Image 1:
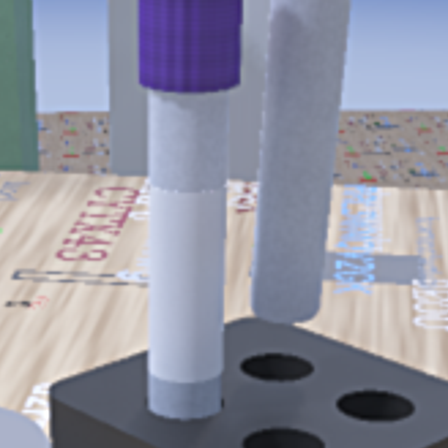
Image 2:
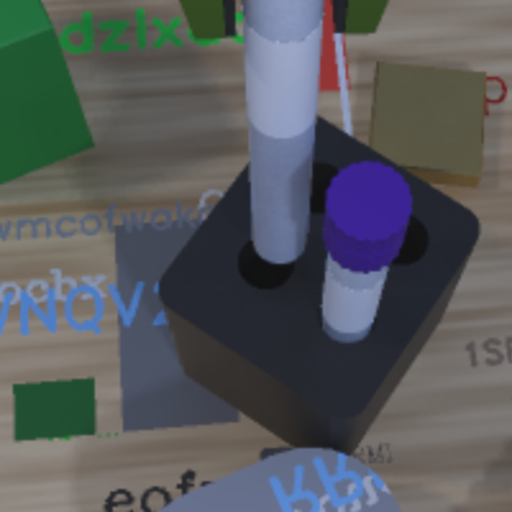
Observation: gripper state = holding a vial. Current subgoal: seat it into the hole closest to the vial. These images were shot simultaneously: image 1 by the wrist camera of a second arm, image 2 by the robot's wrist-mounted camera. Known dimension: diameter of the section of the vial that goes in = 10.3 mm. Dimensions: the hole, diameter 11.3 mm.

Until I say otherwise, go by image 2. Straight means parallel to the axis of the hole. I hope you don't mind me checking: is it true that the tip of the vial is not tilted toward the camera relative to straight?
No
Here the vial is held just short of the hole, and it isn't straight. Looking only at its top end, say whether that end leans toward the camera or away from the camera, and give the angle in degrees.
Away from the camera, 1.7°
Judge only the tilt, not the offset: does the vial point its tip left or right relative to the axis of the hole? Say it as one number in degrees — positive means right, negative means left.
-0.3
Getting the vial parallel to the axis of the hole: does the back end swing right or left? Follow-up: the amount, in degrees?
0.3° left
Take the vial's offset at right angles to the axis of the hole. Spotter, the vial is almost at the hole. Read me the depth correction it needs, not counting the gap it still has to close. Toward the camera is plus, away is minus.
+1.0 mm
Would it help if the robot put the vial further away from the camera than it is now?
No
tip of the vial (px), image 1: (284, 311)
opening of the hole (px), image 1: (276, 367)
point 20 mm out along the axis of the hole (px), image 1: (283, 236)
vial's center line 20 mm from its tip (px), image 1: (296, 172)
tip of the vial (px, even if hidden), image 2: (280, 240)
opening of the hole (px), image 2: (266, 262)
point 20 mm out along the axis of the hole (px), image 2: (265, 225)
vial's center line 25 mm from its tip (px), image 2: (280, 184)
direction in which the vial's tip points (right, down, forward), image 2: [-0.05, 0.35, 0.94]
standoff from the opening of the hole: 9.8 mm
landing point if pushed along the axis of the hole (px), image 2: (279, 257)
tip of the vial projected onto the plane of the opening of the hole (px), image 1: (280, 374)
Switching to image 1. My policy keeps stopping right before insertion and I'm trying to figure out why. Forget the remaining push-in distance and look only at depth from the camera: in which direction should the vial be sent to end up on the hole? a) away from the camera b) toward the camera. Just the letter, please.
a
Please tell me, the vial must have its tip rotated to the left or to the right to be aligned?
To the right.
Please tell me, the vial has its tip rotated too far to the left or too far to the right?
Too far to the left.
